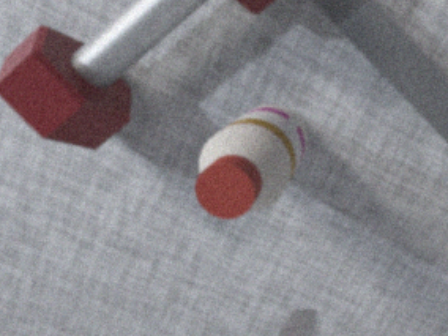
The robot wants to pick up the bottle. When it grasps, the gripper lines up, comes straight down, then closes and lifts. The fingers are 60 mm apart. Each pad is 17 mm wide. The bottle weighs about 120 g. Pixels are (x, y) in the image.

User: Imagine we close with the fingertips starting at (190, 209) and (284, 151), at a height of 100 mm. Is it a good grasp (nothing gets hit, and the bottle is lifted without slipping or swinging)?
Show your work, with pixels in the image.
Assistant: Way in: clear.
The fingers overlap it by 19 mm from their tips.
Width at the pads: 27 mm
Once gripped, the pads press on it head-on.
Weight: about 120 g
Center of mass: (257, 156), 0 mm horizontally from the middle of where it's gripped
The pads can hold that.
Answer: Yes.
